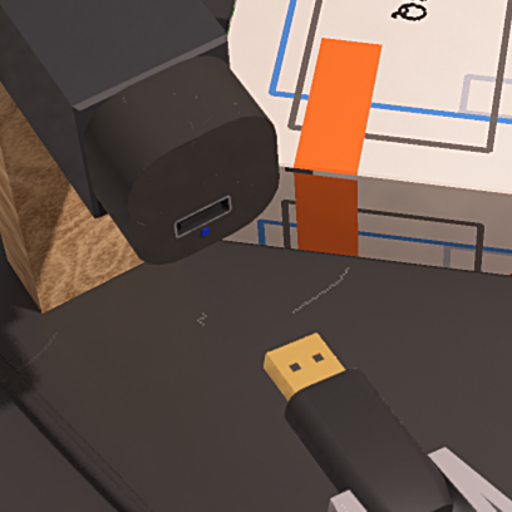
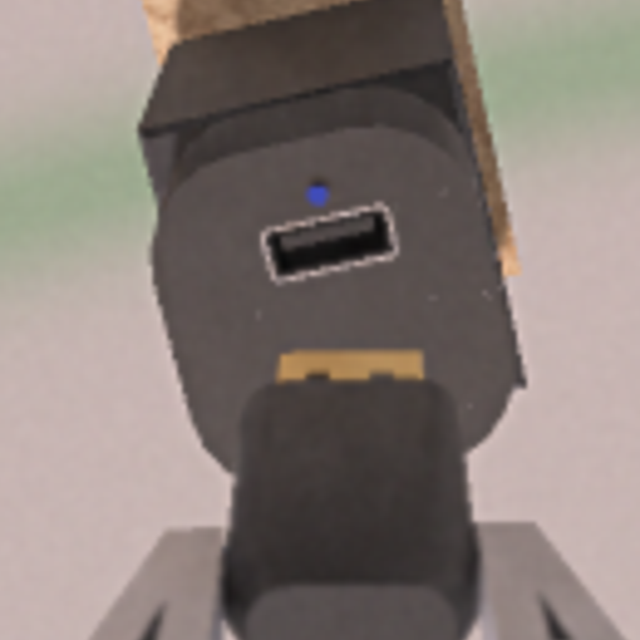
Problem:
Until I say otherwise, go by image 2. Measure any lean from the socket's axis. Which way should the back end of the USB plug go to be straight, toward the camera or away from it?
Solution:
Toward the camera, by 2°.
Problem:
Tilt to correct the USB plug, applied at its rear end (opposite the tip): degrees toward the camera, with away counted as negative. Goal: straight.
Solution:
2°
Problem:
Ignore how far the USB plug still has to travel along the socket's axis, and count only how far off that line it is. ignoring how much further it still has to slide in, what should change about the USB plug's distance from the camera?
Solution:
make it closer
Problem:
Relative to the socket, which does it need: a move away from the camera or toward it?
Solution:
toward
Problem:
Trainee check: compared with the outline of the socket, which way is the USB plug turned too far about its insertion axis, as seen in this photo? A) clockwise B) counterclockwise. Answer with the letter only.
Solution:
A
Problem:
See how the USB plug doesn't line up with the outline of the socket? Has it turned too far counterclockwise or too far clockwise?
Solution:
clockwise
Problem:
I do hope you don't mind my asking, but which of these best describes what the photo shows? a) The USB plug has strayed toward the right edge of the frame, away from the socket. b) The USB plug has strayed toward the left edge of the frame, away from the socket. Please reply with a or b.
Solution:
a
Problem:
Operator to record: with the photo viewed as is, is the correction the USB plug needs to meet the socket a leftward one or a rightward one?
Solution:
Leftward
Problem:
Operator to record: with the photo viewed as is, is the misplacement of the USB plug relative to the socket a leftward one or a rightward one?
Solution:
Rightward
